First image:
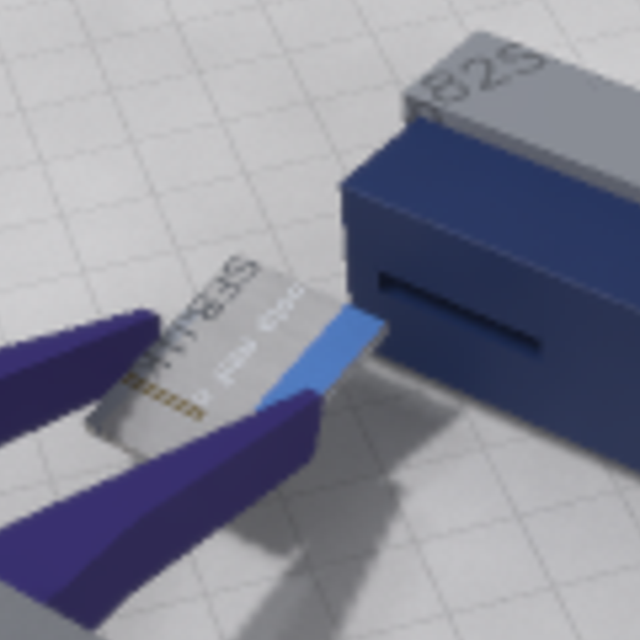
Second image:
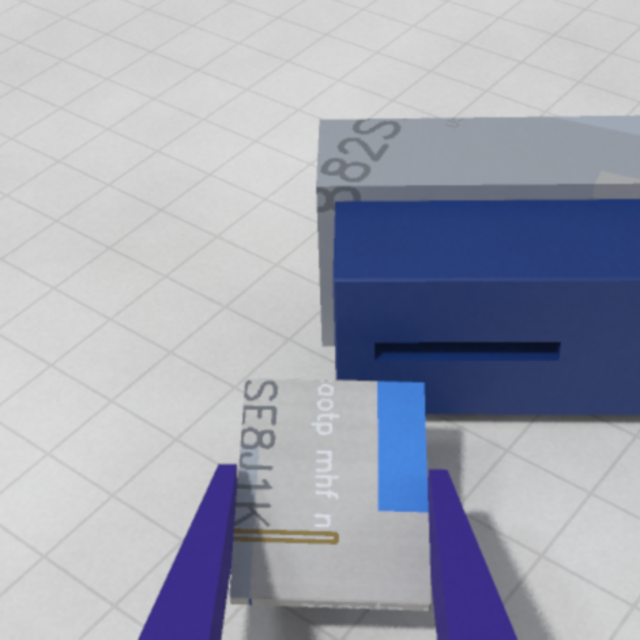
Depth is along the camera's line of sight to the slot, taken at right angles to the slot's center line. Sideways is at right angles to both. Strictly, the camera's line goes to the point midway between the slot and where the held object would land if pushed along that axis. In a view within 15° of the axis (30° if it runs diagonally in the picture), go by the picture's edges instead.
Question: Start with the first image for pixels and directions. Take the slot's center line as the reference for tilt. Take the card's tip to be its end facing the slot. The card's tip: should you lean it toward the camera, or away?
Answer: away

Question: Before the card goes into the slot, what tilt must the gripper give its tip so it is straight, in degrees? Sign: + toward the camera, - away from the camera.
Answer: -8.2°

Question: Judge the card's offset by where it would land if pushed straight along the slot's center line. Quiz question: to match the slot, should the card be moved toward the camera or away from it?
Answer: Toward it

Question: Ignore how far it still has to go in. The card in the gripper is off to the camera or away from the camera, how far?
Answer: Away from the camera, 11.1 mm.

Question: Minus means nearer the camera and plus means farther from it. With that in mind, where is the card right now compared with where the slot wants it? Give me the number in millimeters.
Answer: +11.1 mm

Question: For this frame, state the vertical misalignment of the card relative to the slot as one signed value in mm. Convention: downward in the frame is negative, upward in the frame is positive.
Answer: +14.3 mm

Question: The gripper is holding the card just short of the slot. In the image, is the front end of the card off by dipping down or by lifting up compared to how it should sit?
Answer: up

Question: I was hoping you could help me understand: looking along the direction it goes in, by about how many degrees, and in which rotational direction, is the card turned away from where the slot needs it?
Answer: 2.0° clockwise

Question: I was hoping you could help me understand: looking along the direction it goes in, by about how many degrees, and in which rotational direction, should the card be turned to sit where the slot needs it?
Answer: 2.0° counterclockwise

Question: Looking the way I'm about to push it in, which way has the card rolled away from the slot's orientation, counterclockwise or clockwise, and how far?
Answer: Clockwise, 2.0°.
